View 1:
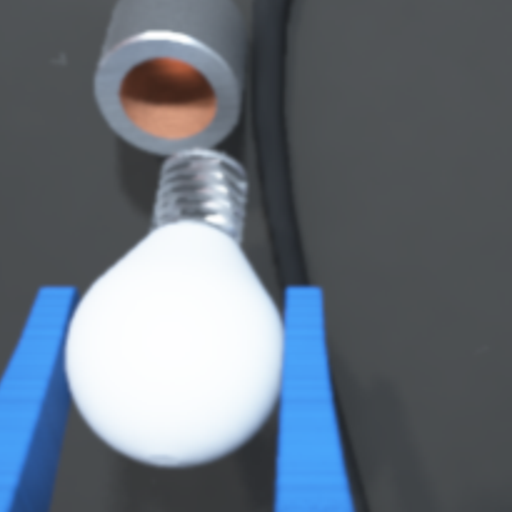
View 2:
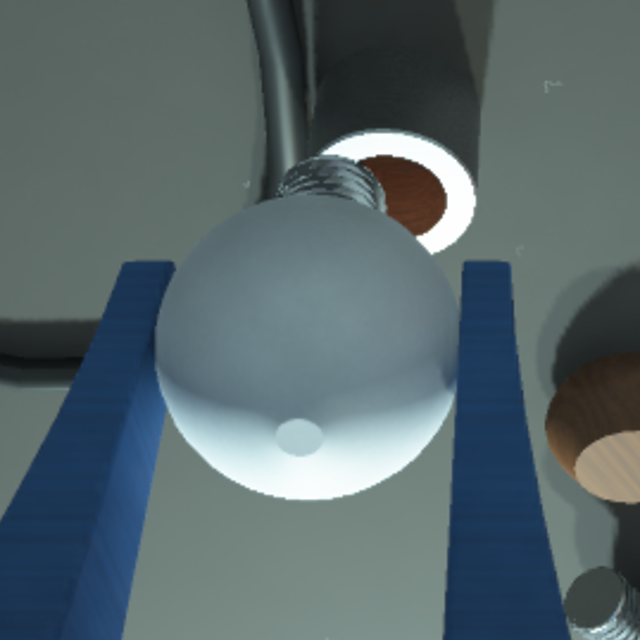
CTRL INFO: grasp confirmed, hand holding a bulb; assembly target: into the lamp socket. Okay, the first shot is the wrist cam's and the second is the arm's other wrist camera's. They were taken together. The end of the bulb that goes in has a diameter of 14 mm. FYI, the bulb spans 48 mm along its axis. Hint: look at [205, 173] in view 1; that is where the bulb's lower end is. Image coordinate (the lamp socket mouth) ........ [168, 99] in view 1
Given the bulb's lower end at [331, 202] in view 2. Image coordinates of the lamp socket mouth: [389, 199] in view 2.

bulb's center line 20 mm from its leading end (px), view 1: [189, 283]
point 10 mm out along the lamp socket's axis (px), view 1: [160, 138]
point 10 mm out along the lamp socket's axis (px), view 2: [384, 252]
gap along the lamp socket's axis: 9.0 mm
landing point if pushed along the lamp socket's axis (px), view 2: [338, 154]
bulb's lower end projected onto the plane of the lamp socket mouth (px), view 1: [210, 138]
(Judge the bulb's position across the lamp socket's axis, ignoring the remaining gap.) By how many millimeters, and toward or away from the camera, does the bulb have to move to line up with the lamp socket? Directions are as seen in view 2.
6.5 mm away from the camera.
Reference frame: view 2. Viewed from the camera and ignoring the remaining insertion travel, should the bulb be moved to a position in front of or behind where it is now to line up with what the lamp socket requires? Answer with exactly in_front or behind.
behind
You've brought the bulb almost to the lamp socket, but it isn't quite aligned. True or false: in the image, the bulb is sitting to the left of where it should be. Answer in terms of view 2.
True
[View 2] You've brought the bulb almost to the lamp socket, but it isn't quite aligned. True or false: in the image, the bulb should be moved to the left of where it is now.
False
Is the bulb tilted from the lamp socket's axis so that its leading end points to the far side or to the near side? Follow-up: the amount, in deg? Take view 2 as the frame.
15° to the far side
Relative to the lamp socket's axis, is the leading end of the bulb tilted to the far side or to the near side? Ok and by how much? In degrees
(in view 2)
15° to the far side
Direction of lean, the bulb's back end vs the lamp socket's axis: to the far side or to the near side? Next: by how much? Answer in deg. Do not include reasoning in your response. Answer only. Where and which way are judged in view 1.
15° to the far side
